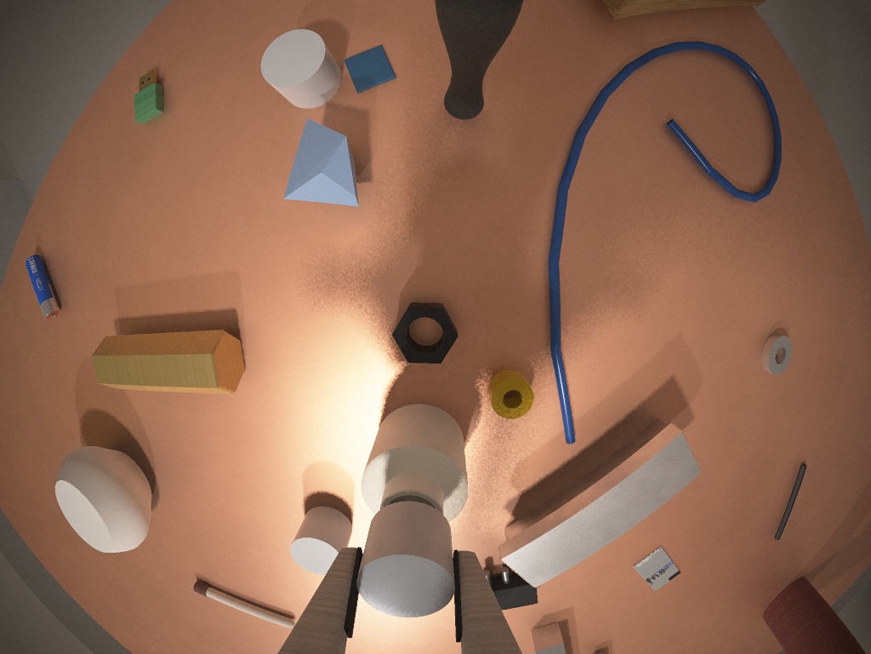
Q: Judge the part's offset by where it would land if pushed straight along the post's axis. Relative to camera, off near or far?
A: Far

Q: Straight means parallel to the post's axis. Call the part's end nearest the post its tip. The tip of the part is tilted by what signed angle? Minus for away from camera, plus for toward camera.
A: -4°
